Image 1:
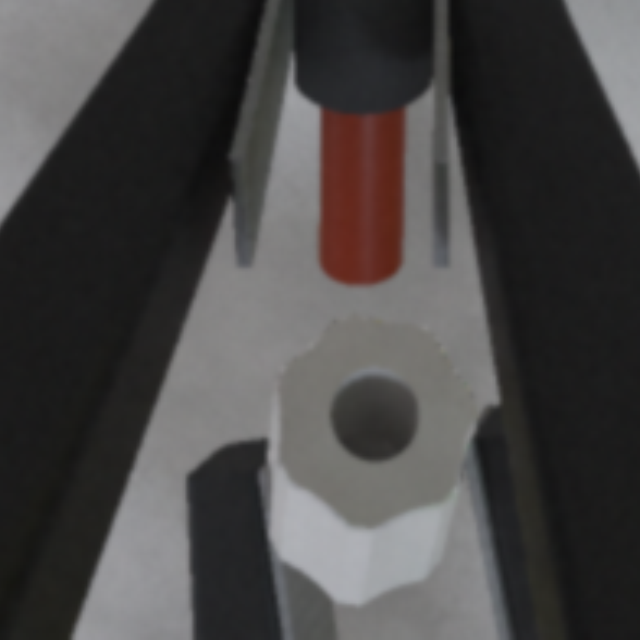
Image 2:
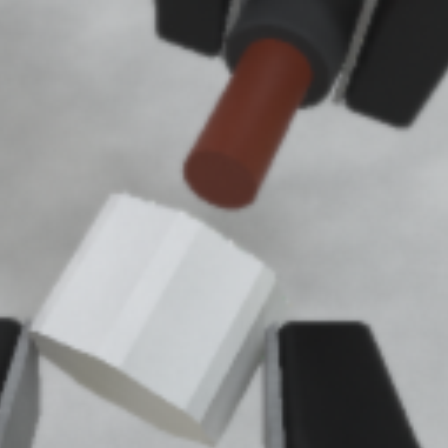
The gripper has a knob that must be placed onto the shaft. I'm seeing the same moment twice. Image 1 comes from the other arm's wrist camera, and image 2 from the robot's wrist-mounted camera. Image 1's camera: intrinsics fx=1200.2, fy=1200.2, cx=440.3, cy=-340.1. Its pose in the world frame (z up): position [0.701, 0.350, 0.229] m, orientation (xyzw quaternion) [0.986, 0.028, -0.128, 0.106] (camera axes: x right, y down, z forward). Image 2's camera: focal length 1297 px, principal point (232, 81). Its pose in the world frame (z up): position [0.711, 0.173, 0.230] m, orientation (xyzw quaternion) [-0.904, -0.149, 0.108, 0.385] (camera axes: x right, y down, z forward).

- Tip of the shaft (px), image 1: (361, 257)
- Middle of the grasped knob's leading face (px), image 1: (374, 413)
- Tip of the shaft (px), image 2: (219, 180)
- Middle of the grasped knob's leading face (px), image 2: (196, 252)
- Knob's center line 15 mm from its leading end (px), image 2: (121, 384)
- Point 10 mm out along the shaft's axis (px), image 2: (186, 245)
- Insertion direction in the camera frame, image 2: [0.34, -0.63, 0.70]
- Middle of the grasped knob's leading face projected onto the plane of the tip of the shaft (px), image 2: (244, 157)
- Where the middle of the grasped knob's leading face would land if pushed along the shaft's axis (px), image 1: (376, 290)
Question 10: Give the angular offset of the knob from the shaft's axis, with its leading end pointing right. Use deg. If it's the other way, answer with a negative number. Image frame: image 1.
5
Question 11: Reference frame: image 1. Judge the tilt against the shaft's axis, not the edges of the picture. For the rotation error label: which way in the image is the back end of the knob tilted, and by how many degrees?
Left, 5°
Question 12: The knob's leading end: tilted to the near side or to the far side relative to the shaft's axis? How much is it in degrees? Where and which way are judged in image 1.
Near side, 22 degrees
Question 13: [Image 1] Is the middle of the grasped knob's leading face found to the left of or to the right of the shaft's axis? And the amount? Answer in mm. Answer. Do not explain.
Right, 1.6 mm
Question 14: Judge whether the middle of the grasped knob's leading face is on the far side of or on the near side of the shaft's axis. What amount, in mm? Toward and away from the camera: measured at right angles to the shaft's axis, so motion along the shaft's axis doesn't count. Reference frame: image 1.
Near side, 5.1 mm
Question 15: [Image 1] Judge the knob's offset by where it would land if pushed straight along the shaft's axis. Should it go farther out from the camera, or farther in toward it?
Farther out from the camera, 5.1 mm.
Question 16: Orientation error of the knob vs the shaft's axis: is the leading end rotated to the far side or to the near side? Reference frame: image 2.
Near side
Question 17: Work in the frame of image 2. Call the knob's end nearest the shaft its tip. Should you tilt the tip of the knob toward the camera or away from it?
away
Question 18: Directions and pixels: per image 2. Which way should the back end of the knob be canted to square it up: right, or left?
It should be canted right.
